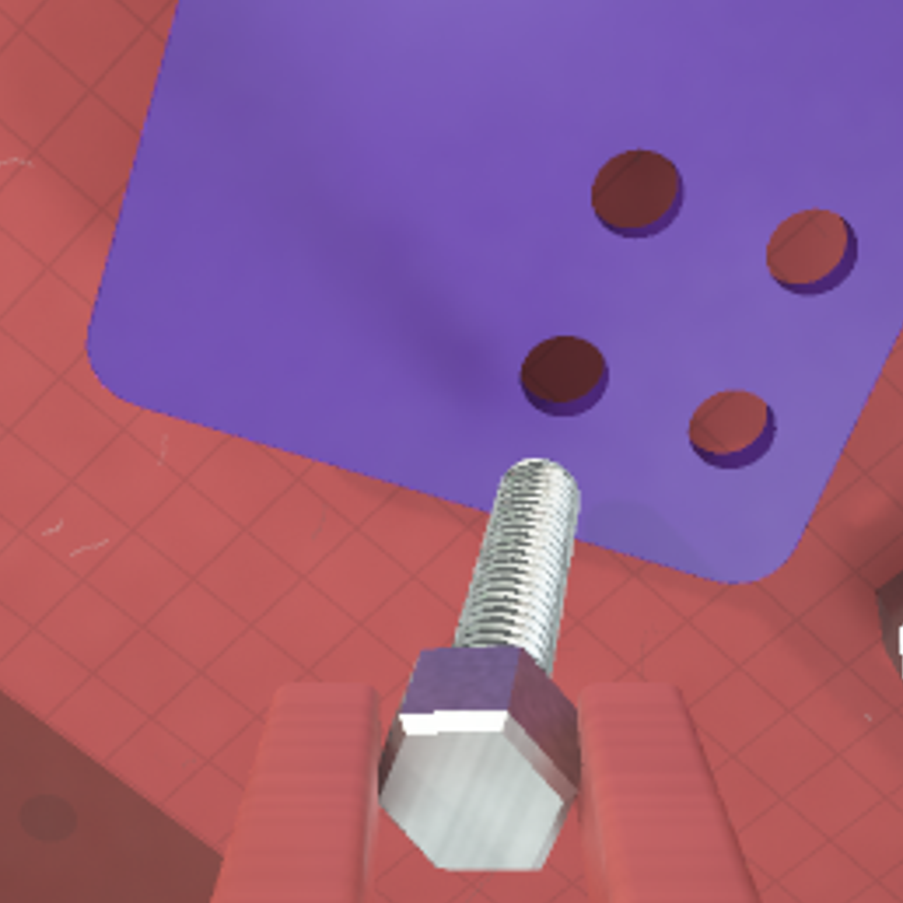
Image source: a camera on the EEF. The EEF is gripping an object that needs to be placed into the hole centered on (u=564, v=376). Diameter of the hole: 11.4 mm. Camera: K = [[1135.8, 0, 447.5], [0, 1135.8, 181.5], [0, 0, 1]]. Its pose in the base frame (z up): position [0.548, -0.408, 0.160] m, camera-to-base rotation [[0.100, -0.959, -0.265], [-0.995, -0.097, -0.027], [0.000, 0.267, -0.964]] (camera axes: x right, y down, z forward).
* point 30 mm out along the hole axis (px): (593, 503)
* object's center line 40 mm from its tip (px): (484, 733)

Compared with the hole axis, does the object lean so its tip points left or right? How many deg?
right, 11°

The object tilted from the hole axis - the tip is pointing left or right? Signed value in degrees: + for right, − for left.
11
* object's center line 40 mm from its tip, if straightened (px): (576, 735)

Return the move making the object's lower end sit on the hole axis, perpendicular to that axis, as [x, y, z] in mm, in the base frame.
[10.6, -2.6, 0.0]
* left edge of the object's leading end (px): (501, 494)
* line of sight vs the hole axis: 26°

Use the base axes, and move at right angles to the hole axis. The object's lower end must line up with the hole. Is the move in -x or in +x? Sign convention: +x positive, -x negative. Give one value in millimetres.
11

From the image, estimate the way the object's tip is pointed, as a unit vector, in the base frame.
[0.03, -0.20, -0.98]
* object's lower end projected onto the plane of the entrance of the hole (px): (533, 449)

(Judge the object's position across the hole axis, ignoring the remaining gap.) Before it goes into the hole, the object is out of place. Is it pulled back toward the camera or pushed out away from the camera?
Pushed out

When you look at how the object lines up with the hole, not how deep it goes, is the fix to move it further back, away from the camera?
No

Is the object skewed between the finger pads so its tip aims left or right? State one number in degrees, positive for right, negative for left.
11
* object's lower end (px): (540, 492)
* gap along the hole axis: 10 mm

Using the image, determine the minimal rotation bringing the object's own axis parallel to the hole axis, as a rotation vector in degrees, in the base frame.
[11, 2, 0]
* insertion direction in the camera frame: [0.00, -0.27, 0.96]
